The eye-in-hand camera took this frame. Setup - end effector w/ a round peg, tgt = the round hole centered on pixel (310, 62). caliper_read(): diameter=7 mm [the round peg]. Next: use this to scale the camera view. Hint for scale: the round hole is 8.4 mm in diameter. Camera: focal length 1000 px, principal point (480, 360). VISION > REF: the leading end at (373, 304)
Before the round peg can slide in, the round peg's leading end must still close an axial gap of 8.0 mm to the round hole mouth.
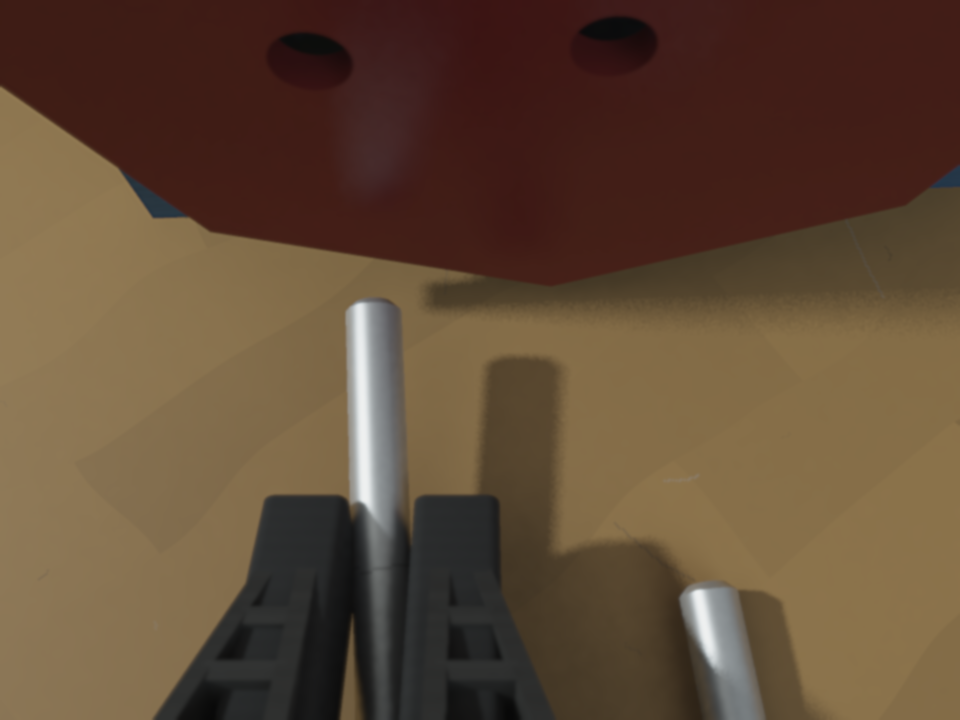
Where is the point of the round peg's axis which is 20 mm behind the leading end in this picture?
(378, 459)

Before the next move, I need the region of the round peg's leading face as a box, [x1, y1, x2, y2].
[354, 297, 392, 310]

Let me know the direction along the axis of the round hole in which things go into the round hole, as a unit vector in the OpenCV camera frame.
[0.00, -0.92, 0.40]

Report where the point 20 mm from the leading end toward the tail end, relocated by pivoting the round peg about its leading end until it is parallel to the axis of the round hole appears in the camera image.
(366, 455)

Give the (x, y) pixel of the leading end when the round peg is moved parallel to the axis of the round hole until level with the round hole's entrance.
(376, 249)

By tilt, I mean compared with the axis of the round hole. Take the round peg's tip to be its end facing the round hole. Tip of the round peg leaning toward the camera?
Yes

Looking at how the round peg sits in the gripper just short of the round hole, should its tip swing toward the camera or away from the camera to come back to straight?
Its tip should swing 6° away from the camera.

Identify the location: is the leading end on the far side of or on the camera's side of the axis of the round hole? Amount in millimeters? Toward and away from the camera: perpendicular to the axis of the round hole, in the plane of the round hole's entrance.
34.9 mm to the far side

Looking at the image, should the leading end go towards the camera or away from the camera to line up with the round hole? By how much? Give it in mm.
34.9 mm towards

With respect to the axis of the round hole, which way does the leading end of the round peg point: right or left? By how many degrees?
4° left

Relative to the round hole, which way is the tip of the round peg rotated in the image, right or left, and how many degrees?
Left, 4 degrees
